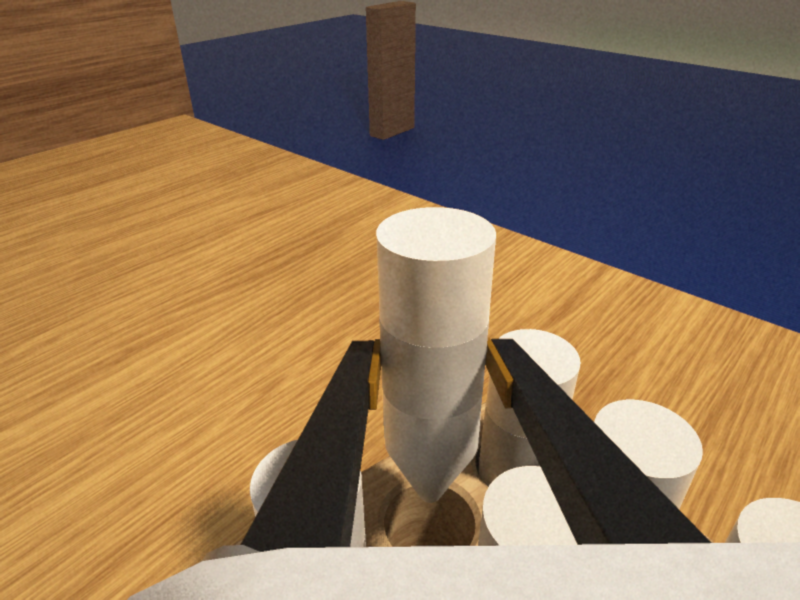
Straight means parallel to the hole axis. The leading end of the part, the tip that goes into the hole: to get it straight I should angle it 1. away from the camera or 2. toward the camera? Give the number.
1

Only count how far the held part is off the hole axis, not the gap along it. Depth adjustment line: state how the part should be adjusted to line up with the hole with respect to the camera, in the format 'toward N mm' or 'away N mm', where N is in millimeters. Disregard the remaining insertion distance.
away 1 mm
